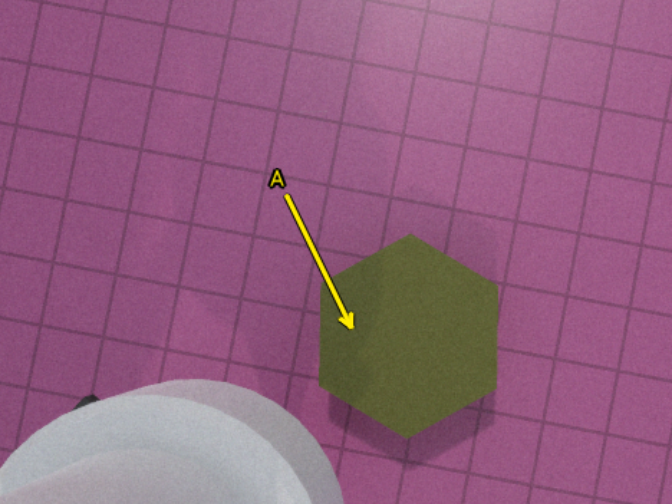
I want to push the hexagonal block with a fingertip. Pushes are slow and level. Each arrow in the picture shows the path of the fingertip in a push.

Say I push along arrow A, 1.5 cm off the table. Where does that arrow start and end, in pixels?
From (287, 196) to (351, 326)

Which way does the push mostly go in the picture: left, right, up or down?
down

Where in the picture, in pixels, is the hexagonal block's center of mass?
(410, 333)

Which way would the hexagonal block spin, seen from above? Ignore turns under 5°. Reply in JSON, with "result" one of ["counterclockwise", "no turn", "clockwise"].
{"result": "counterclockwise"}
